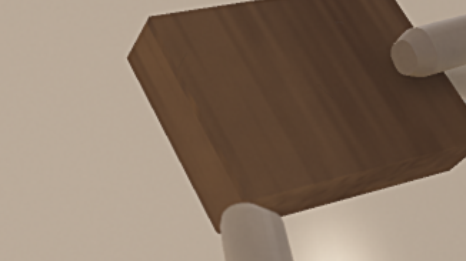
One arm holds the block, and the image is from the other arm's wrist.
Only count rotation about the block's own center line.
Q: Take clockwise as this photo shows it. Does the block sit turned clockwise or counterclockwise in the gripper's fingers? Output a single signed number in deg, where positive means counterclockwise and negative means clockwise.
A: 11.9

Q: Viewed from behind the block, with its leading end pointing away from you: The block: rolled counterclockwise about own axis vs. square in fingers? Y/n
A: No
